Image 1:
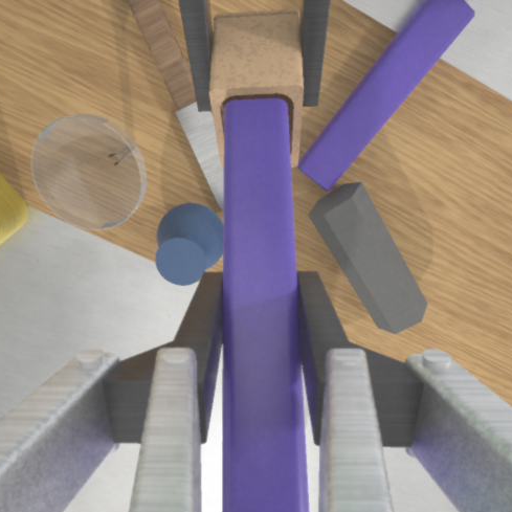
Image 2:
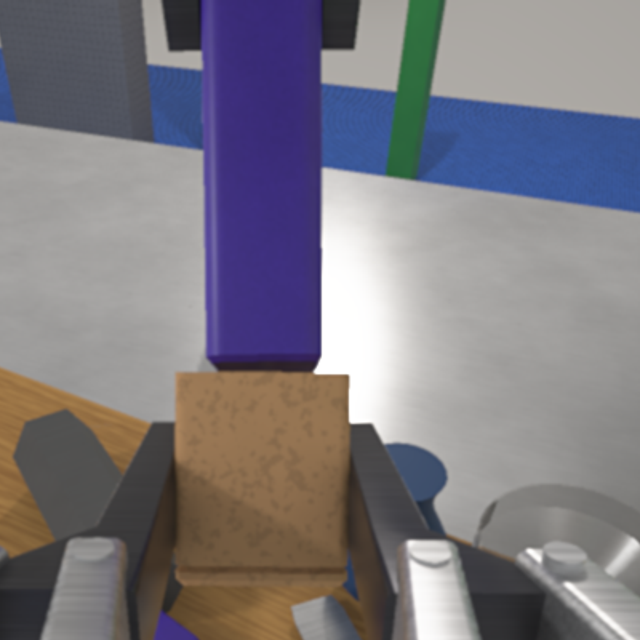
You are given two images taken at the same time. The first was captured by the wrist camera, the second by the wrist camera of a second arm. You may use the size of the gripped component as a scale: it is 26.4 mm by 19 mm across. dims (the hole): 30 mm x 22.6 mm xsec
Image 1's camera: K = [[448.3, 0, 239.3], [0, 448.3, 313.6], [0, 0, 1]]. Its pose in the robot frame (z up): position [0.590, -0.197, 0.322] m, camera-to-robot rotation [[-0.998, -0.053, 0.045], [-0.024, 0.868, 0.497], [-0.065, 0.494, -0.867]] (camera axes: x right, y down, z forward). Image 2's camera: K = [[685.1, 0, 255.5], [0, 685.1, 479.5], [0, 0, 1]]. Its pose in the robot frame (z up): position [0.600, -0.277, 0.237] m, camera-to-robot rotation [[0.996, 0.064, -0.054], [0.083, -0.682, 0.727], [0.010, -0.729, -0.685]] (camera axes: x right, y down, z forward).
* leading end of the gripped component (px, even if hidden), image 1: (256, 129)
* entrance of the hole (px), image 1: (257, 132)
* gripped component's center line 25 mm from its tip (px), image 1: (257, 196)
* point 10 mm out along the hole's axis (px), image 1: (258, 156)
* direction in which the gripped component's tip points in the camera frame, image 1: [-0.01, -0.94, 0.34]
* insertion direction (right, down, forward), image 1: [0.01, -0.93, 0.38]
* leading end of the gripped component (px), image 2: (265, 369)
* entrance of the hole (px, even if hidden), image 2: (262, 379)
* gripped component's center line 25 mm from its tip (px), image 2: (264, 225)
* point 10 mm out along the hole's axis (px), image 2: (263, 322)
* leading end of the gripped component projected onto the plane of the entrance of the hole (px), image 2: (265, 378)
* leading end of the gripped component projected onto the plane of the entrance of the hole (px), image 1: (256, 125)
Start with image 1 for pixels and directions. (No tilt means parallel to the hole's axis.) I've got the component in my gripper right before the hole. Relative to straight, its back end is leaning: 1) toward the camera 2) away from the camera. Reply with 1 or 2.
2
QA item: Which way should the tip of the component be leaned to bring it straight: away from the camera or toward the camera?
The tip should be leaned 2° away from the camera.
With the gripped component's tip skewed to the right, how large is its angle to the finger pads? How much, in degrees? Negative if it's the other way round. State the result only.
-1
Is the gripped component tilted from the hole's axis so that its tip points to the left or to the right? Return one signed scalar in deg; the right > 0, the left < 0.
-1
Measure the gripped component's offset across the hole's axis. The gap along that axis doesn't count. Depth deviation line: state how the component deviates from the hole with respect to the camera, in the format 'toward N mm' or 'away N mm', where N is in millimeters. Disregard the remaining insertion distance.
toward 2.8 mm
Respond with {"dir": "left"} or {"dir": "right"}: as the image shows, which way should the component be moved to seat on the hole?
{"dir": "right"}
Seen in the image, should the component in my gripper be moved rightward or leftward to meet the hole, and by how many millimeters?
Rightward, 0.6 mm
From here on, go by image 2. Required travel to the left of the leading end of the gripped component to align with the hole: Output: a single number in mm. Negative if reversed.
0.5
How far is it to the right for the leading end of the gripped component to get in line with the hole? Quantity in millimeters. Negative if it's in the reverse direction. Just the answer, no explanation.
-0.5
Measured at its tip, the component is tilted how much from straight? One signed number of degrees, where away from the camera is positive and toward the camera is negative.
-2°
